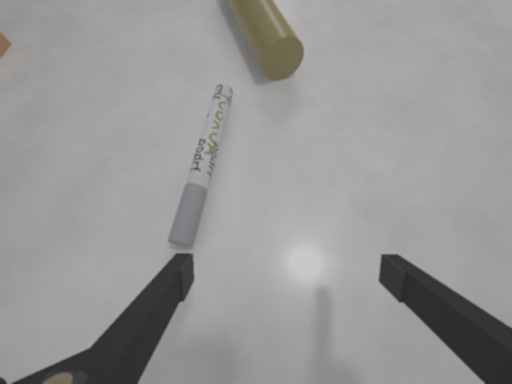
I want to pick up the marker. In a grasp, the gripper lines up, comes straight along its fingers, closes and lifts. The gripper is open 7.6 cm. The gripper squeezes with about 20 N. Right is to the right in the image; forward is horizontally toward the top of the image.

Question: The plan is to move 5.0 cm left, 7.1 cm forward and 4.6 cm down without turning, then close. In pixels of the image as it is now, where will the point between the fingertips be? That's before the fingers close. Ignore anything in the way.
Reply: (204, 173)

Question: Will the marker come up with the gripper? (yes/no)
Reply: yes

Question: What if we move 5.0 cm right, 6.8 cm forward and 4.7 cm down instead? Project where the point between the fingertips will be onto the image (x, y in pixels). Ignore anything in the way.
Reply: (341, 178)

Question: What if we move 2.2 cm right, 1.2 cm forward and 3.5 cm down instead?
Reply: (315, 252)

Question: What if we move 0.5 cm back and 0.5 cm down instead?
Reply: (286, 282)

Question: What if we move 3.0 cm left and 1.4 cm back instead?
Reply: (209, 305)
